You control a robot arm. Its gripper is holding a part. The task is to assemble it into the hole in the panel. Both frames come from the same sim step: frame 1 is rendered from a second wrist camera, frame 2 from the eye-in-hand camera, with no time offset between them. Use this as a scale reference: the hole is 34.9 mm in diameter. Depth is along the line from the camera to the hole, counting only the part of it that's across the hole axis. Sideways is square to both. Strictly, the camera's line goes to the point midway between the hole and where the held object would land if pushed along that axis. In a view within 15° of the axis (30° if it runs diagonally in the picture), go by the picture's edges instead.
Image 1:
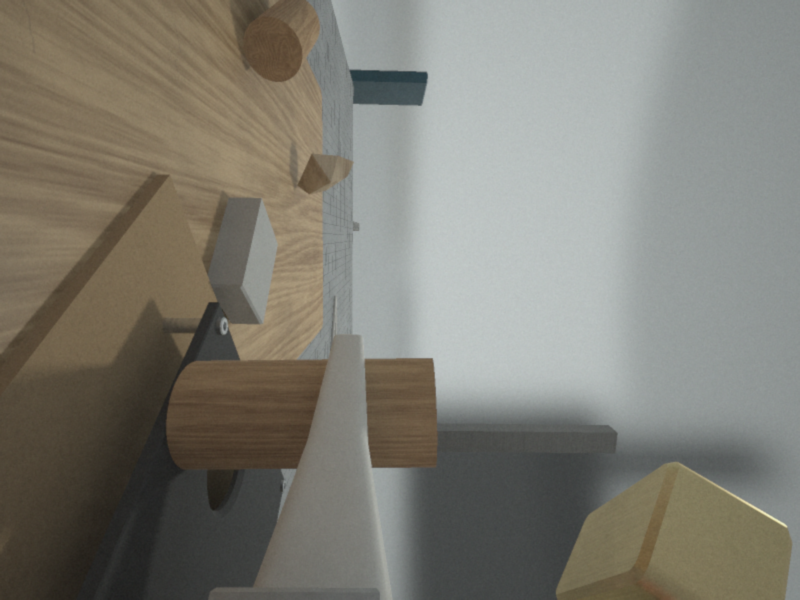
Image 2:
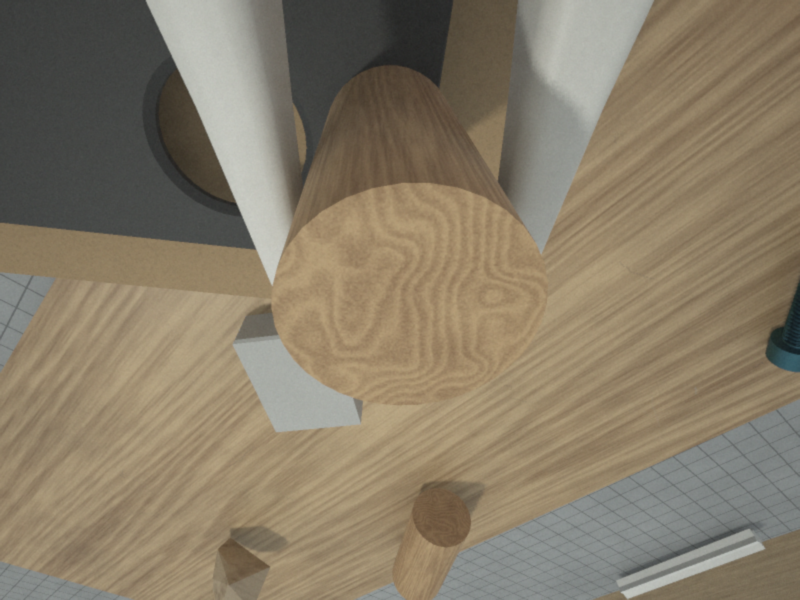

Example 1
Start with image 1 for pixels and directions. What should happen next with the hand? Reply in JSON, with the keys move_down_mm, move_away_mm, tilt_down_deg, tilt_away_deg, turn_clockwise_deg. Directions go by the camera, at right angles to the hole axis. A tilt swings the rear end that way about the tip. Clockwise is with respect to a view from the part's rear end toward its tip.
{"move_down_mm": 12.5, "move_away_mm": 35.5, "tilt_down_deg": 1, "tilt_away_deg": 3, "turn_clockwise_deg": 0}
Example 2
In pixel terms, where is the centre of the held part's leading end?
(195, 413)
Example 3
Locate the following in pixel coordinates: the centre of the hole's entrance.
(230, 456)
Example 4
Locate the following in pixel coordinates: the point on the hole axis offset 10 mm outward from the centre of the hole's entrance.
(259, 456)
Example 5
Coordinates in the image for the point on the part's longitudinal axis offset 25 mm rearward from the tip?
(284, 412)
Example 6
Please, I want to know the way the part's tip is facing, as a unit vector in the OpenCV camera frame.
[-1.00, 0.02, 0.02]
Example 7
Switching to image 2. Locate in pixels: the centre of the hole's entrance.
(230, 140)
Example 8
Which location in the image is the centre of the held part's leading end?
(390, 136)
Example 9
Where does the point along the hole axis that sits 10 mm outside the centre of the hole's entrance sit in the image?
(215, 154)
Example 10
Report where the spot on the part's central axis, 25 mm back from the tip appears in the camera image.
(394, 175)
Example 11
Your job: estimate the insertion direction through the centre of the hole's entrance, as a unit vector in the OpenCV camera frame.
[0.00, -0.59, 0.81]
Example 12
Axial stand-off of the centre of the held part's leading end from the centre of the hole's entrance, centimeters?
0.09 cm
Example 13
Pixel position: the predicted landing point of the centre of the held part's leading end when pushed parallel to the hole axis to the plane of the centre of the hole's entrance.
(390, 135)
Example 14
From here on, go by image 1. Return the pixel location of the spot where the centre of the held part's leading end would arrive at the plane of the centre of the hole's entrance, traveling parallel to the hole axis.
(192, 413)
